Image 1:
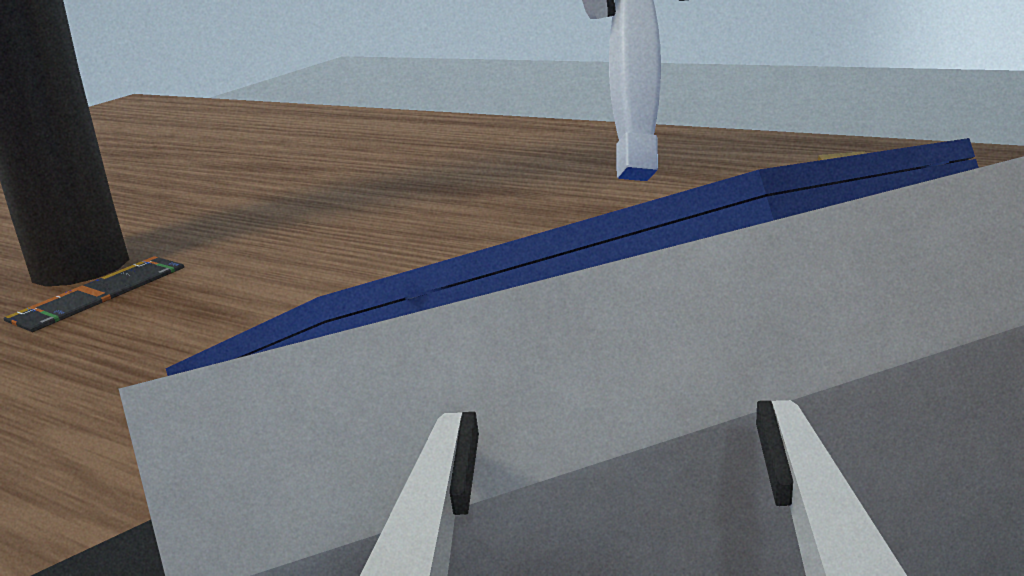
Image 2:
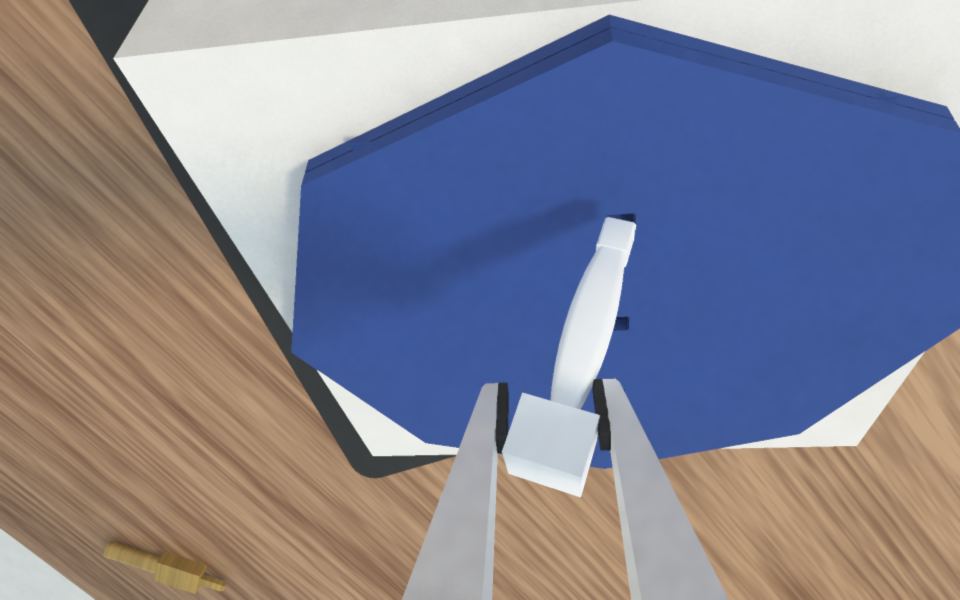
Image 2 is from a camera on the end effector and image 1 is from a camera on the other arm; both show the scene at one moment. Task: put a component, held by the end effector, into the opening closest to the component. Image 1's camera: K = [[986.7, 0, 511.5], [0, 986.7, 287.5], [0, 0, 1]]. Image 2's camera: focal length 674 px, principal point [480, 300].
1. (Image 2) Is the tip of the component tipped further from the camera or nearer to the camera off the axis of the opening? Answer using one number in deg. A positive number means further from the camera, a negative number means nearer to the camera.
-5

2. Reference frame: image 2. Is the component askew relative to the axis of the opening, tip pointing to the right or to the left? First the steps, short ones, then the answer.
Tip at [619, 228]
50 mm back along its center line: [560, 417]
If it were straight, that would be at [641, 415]
The difference has a component of 81.6 px to the left
At about 4.95 px/mm, that's 81.6 / 4.95 = 16.5 mm
Its back end leans asin(16.5 / 50) = 19° that way, so its tip points to the right
Answer: Right

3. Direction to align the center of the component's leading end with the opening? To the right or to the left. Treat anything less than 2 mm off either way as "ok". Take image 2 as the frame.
ok

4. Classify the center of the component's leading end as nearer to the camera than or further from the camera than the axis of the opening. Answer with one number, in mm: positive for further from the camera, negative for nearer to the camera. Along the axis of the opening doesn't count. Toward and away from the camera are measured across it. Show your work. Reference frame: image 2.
Image 2: tip at [619, 228], opening at [620, 224]
Image 1: tip at [637, 174], opening at [627, 232]
Let g be the gap along the axis, d the offset away from image 2's camera, and s the offset to the right in image 2
s ≈ -0.3 mm
In image 2 it looks 0.9 mm out along the axis: 0.74 g + 0.67 d = 0.9
In image 1 it looks 11.7 mm out along the axis: 1.0 g - 0.08 d + 0.04 s = 11.7
Solving: g = 10.9 mm, d = -10.7 mm
Answer: -10.7
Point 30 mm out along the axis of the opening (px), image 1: [591, 108]
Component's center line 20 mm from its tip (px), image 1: [635, 91]
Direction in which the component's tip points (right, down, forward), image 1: [-0.01, 0.96, -0.27]
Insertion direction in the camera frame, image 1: [0.27, 0.96, -0.07]
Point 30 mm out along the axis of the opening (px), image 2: [631, 317]
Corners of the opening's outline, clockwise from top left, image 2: [605, 215], [636, 213], [634, 233], [605, 235]
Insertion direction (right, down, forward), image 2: [0.04, -0.80, 0.59]
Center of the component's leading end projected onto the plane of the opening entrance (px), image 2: [616, 196]
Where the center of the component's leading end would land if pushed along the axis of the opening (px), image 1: [651, 221]
